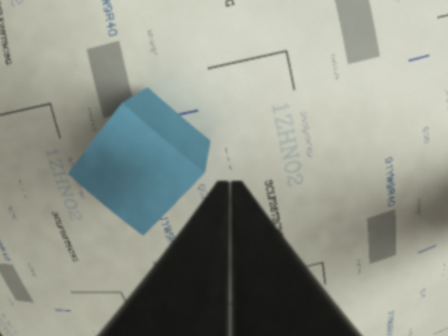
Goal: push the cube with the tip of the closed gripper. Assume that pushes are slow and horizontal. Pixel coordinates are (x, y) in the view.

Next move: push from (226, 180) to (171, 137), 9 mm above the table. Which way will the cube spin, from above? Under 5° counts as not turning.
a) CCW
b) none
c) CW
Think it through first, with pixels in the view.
In the view, it goes mostly left.
The center of mass is at (144, 157). Projected to the push's height, it's at (151, 147).
The push's line passes above the center of mass.
Pushing left, above the center of mass, turns it counterclockwise.
Answer: a
